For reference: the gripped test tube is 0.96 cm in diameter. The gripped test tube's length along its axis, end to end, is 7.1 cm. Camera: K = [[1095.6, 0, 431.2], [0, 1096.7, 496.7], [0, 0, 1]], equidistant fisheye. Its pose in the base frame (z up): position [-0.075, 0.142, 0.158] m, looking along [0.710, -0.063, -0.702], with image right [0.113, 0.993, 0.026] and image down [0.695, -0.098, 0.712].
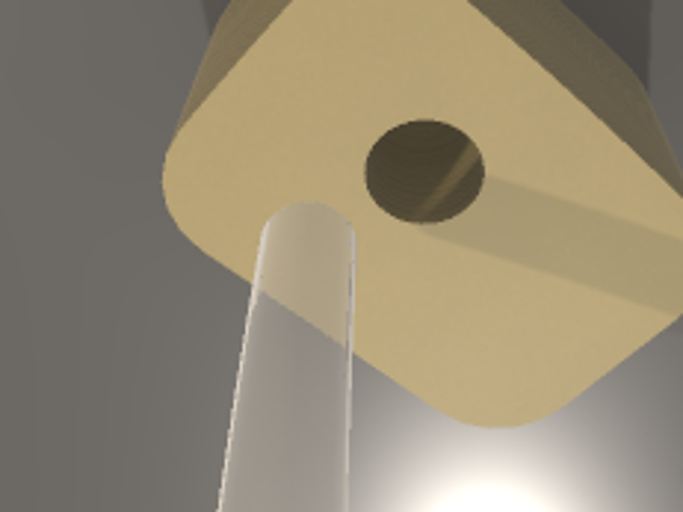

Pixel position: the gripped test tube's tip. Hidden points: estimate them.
[309, 238]
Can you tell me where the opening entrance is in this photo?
[424, 173]
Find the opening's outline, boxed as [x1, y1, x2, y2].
[364, 120, 484, 223]
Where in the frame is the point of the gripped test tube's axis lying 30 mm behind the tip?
[288, 444]
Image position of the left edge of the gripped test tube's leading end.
[266, 237]
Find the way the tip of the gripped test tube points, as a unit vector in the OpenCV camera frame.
[-0.03, -0.72, 0.69]
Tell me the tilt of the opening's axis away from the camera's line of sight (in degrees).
29°
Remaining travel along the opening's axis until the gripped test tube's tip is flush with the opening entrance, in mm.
15.5 mm
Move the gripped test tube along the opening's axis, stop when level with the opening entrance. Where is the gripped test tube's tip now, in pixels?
[318, 165]
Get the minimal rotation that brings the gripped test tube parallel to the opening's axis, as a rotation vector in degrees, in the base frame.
[0, -1, 0]
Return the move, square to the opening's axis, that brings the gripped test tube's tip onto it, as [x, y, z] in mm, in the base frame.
[2.6, 11.6, 0.0]
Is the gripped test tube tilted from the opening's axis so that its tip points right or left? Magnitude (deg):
0°
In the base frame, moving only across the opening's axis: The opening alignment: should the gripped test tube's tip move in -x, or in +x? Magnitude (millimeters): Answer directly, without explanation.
+x, 2.6 mm
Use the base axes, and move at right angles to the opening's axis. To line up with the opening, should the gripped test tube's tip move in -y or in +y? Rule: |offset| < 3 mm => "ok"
+y
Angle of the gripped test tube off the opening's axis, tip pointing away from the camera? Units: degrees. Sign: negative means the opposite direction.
-1
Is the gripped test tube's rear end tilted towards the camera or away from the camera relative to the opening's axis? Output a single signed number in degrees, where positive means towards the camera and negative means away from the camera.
-1
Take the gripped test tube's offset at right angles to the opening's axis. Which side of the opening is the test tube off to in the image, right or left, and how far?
Left, 11.9 mm
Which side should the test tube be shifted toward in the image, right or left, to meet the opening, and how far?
Right, 11.9 mm
